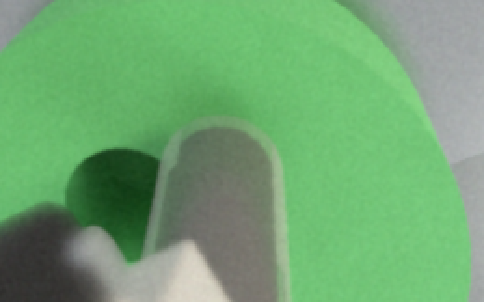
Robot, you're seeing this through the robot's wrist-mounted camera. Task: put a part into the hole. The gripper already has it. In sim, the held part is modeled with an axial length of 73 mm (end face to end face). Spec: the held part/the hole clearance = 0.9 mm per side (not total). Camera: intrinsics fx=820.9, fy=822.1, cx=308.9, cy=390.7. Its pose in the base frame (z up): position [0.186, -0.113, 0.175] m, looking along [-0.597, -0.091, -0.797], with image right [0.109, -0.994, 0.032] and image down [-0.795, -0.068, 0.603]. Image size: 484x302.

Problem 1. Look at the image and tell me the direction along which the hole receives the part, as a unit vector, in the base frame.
[0.00, 0.00, -1.00]
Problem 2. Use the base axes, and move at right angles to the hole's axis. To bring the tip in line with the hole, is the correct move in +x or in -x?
-x
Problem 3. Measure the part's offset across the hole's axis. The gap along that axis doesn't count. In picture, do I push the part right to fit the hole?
No
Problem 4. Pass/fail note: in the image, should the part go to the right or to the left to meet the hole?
To the left
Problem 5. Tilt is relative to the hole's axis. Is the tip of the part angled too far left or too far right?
Too far left
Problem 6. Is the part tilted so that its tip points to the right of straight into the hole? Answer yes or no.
no
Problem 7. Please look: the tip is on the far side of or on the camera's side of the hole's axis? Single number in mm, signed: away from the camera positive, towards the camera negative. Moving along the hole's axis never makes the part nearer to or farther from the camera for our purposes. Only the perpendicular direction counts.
-14
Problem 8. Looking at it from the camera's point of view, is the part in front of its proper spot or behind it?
front
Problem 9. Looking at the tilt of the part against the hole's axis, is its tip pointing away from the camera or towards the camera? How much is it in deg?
towards, 3°
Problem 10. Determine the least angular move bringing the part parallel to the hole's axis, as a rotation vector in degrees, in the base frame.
[-2, 3, 0]
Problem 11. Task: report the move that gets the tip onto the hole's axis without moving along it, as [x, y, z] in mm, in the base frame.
[-10.7, 16.8, 0.0]
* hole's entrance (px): x=127, y=208
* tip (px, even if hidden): x=222, y=172
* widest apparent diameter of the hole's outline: 128 px
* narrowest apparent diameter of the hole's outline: 111 px
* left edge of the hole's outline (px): x=65, y=190
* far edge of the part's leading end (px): x=209, y=218
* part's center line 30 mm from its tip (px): x=216, y=266
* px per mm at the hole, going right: 5.7
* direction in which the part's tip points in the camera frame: [-0.05, -0.64, 0.76]
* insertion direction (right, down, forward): [-0.03, -0.60, 0.80]
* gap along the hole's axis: 5 mm
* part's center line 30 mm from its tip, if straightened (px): x=210, y=256
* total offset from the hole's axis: 20 mm
